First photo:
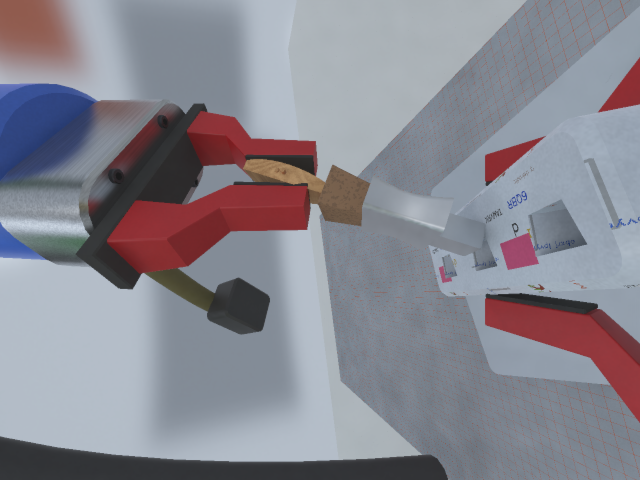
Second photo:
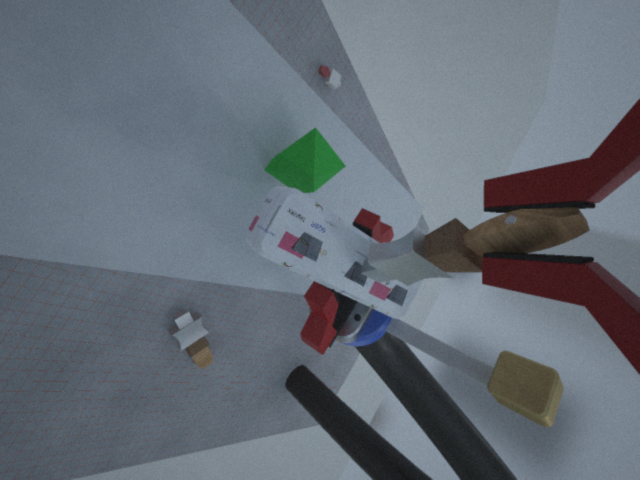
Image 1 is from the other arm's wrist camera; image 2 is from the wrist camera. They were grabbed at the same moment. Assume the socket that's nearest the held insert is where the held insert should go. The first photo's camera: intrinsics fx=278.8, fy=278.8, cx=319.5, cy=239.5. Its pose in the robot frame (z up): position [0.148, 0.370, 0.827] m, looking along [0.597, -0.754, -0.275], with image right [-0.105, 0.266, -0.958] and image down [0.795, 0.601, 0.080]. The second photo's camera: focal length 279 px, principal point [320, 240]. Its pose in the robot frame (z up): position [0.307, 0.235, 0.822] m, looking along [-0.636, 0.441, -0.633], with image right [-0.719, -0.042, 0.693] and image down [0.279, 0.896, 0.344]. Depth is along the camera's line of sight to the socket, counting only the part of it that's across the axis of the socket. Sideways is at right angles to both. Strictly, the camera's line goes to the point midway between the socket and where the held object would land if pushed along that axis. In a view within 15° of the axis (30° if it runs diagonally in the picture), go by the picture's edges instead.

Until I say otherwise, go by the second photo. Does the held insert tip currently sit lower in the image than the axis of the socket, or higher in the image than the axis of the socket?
Higher
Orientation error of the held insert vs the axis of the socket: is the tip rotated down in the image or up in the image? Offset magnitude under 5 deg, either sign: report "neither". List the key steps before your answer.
Tip at [370, 270]
50 mm back along its center line: [463, 247]
If it were straight, that would be at [450, 310]
The difference has a component of 63.7 px up in the image
At about 2.57 px/mm, that's 63.7 / 2.57 = 24.8 mm
Its back end leans asin(24.8 / 50) = 30° that way, so its tip points down in the image
Answer: Down
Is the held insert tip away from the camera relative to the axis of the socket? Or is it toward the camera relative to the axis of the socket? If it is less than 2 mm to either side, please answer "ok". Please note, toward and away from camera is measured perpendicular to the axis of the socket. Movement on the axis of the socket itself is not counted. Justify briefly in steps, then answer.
The second photo: tip at [370, 270], socket at [358, 273]
The first photo: tip at [476, 240], socket at [481, 254]
Let g be the gap along the axis, d the offset away from the second photo's camera, and s the offset downward in the second photo
s ≈ -4.3 mm
In the second photo it looks 4.7 mm out along the axis: 0.64 g + 0.77 d + 0.02 s = 4.7
In the first photo it looks 0.6 mm out along the axis: 0.91 g - 0.42 d - 0.05 s = 0.6
Solving: g = 2.4 mm, d = 4.2 mm
Answer: Away
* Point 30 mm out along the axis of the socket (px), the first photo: [393, 268]
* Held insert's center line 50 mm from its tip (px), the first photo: [335, 197]
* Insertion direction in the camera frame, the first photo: [0.98, -0.17, -0.08]
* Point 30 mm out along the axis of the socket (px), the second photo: [397, 294]
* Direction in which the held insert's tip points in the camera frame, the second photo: [-0.61, 0.27, 0.75]
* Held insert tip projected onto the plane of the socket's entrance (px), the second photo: [367, 269]
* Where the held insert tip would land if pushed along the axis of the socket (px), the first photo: [483, 239]
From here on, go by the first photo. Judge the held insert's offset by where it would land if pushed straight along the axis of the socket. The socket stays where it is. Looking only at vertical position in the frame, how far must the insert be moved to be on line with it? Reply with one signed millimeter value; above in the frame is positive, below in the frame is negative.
-4.8 mm
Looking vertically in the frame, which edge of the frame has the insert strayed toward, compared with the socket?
The top edge
